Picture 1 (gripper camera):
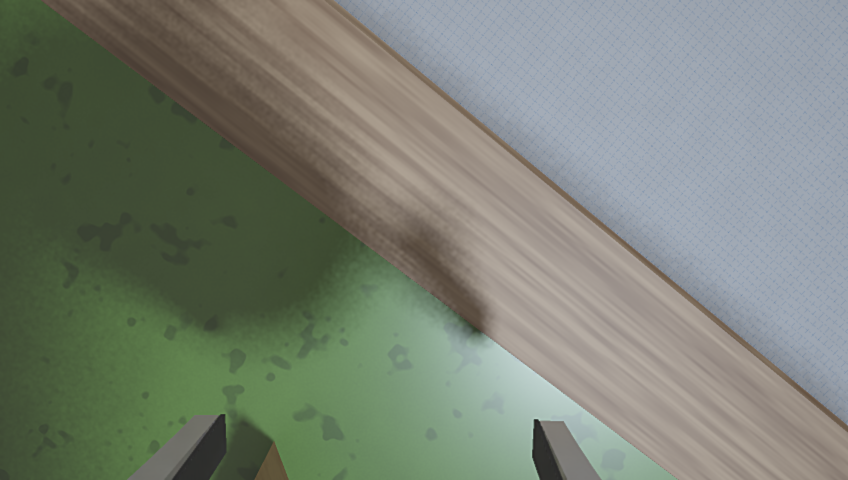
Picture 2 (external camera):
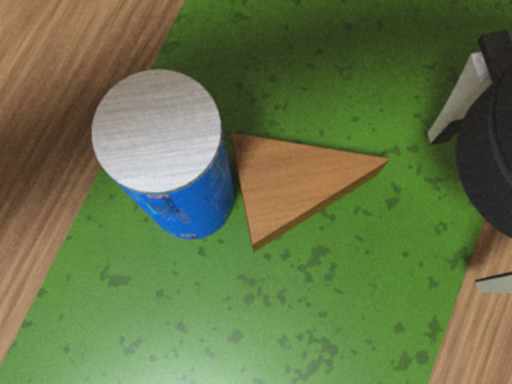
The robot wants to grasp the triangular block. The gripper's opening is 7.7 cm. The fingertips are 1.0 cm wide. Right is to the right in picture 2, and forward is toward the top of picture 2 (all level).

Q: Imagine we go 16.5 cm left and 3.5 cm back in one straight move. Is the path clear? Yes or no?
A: No
